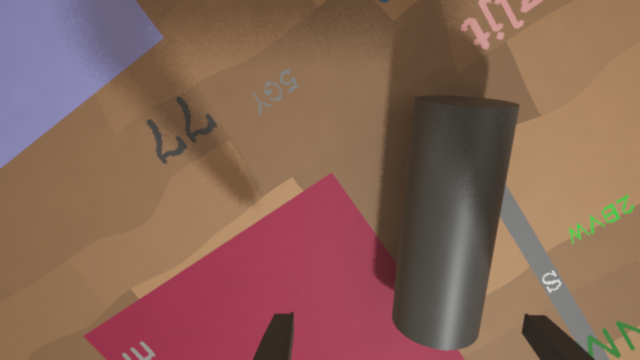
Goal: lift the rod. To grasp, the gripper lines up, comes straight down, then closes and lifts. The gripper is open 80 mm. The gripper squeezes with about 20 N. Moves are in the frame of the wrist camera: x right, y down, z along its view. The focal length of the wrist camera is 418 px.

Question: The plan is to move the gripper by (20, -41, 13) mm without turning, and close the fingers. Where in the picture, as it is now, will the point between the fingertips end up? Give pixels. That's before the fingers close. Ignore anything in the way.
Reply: (452, 202)

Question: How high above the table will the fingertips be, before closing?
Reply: 22 mm

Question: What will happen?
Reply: It's held firmly, and lifts cleanly.
